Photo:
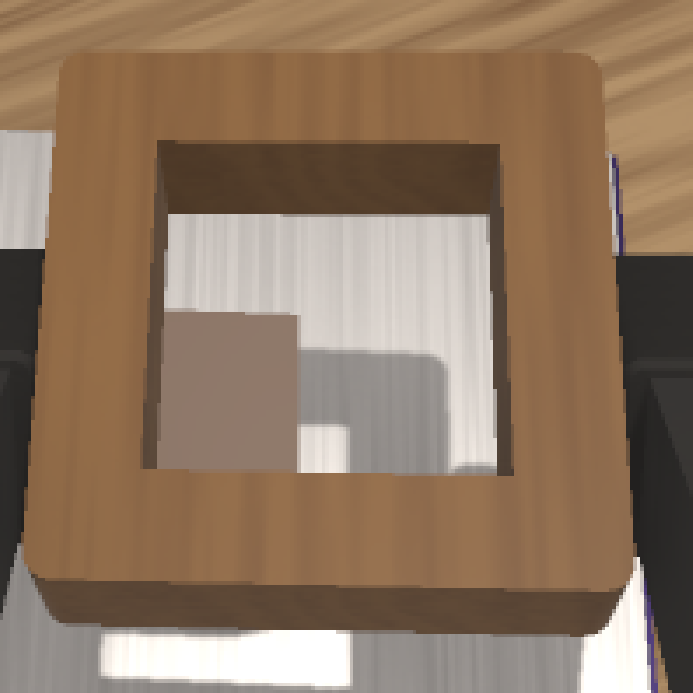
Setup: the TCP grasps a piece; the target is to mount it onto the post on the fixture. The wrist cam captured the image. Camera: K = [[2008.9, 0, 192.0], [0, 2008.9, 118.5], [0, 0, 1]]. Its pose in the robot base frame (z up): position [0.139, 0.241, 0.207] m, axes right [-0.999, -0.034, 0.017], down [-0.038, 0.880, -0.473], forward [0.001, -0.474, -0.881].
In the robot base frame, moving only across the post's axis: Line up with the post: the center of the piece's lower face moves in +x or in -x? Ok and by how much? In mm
+x, 9 mm
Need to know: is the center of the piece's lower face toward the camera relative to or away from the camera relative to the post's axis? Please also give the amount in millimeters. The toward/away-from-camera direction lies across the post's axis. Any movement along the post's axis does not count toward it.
Away, 1 mm
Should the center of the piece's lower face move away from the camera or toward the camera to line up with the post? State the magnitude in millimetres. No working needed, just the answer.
Toward, 1 mm
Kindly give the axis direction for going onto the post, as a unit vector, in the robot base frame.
[0.00, 0.00, -1.00]
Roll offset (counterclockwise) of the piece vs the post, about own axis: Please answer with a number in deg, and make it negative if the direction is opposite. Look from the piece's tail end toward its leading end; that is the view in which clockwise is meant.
0
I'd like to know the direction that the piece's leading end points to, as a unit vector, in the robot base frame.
[-0.07, -0.01, -1.00]
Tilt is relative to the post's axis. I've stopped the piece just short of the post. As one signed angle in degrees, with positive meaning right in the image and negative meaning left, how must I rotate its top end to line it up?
4°
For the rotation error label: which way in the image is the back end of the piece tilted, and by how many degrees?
Left, 4°
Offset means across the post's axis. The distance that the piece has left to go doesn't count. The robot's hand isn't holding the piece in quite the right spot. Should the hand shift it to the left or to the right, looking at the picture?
It should shift it to the left.
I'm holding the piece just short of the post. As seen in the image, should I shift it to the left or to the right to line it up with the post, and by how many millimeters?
To the left, 9 mm
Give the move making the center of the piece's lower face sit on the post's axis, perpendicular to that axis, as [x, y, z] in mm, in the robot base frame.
[8.8, 0.5, 0.0]
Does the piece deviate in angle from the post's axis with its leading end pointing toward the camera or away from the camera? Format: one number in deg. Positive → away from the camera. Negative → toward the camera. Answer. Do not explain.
1
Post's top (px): (196,405)
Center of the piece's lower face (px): (326,364)
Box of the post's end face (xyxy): [87, 306, 300, 509]
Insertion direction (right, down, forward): [-0.02, 0.47, 0.88]
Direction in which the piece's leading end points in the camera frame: [0.06, 0.47, 0.88]
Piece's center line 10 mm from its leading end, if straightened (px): (338,307)
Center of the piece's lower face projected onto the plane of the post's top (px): (318,403)
